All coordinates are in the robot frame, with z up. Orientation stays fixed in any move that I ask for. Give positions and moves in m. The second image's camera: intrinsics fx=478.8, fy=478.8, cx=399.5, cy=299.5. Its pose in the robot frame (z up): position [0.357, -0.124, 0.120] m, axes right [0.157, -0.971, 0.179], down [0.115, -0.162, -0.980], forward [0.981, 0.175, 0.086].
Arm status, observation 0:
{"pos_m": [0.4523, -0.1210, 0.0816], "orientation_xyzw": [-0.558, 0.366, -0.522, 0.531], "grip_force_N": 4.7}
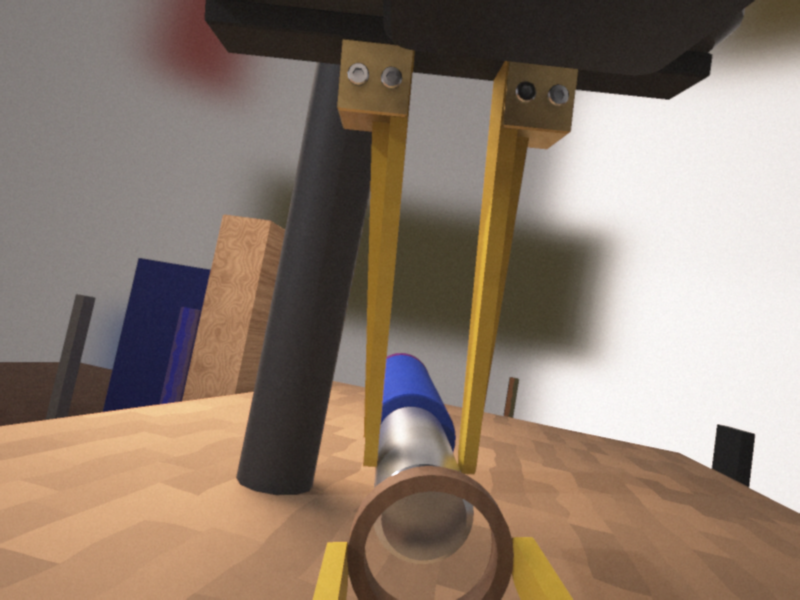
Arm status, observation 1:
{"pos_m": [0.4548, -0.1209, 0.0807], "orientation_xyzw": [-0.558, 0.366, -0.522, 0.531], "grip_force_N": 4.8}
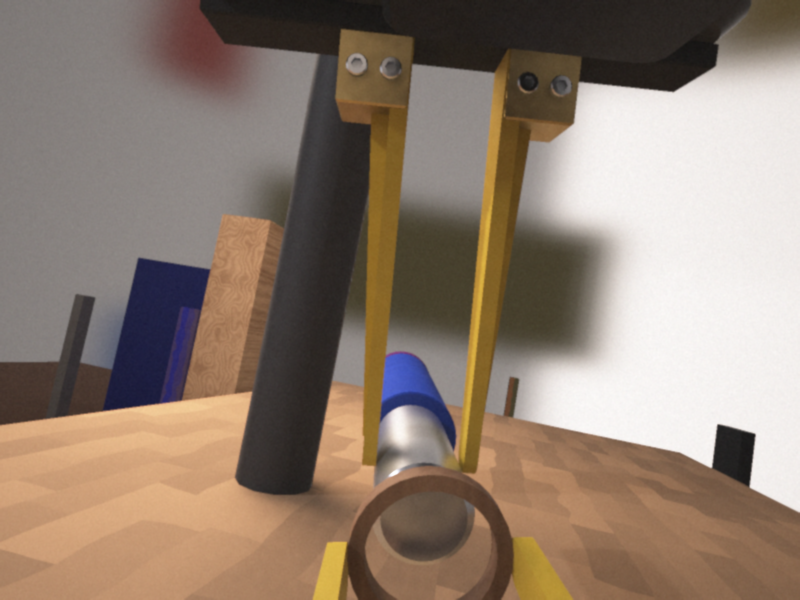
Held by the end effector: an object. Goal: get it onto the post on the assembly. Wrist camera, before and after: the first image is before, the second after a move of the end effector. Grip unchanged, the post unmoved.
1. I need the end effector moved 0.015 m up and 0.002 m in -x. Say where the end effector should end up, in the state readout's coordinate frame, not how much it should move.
[0.4528, -0.1209, 0.0957]
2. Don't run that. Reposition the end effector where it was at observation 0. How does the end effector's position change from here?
[-0.0025, -0.0001, 0.0009]
